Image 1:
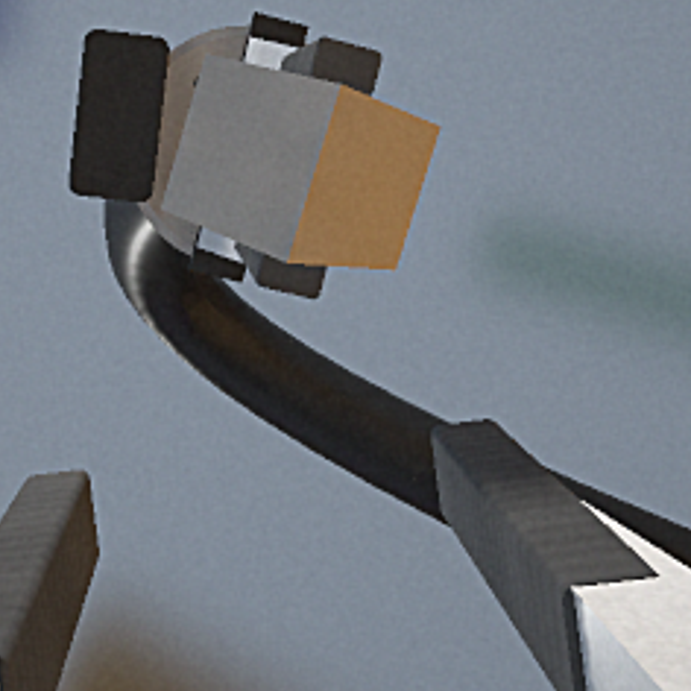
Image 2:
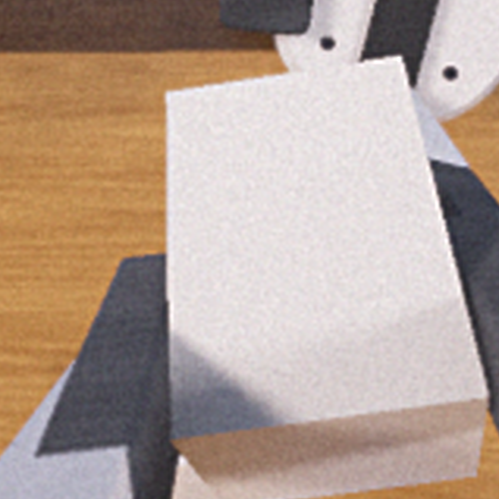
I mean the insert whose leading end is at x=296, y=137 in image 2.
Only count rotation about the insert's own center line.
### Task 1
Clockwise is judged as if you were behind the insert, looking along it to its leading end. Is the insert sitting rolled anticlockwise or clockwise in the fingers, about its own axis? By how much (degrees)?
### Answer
3° anticlockwise
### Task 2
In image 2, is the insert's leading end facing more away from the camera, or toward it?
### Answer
away
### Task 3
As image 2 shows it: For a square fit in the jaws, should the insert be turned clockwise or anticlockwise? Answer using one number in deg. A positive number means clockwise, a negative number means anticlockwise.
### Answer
3
